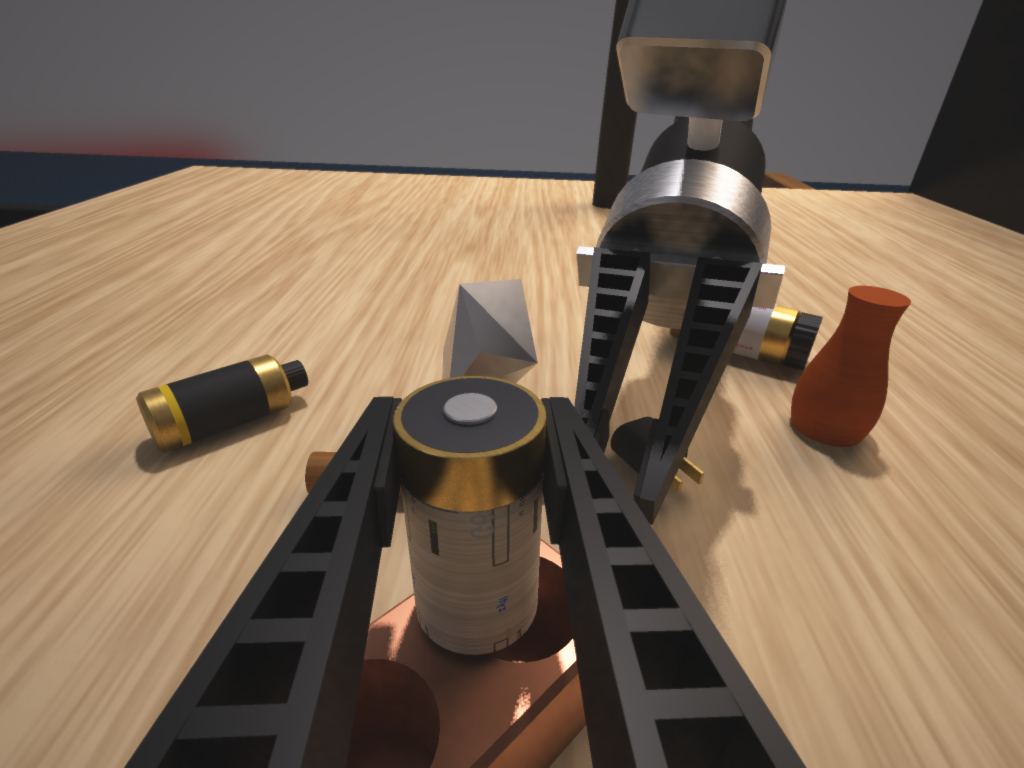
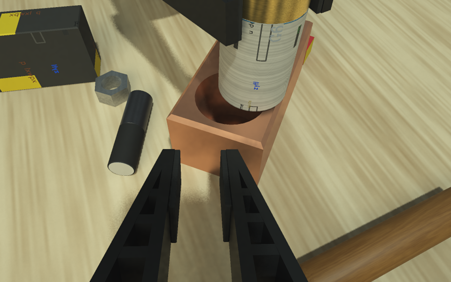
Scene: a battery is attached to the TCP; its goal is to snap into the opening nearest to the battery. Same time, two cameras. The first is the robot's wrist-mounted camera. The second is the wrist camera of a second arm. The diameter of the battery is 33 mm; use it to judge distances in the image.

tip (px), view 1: [477, 599]
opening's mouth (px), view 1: [519, 602]
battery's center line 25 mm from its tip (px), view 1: [474, 532]
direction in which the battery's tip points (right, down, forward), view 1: [-0.01, 0.87, 0.49]
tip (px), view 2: [252, 85]
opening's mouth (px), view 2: [231, 96]
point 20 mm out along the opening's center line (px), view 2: [232, 64]
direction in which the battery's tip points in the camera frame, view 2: [-0.04, 0.57, 0.82]
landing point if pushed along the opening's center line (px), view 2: [251, 88]
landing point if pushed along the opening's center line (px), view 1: [477, 603]
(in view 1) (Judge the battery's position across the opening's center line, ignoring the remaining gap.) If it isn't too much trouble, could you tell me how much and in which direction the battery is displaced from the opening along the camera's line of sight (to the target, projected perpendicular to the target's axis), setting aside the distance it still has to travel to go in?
0.8 mm toward the camera
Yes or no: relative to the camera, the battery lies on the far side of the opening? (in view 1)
No
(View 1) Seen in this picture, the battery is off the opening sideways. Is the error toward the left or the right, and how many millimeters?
Toward the left, 11.7 mm
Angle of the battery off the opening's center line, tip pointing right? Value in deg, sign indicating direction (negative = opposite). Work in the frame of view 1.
1
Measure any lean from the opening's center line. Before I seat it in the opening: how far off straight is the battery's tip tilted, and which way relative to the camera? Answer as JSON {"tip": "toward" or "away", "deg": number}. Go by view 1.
{"tip": "toward", "deg": 2}
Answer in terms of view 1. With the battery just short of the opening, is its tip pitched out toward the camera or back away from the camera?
Out toward the camera
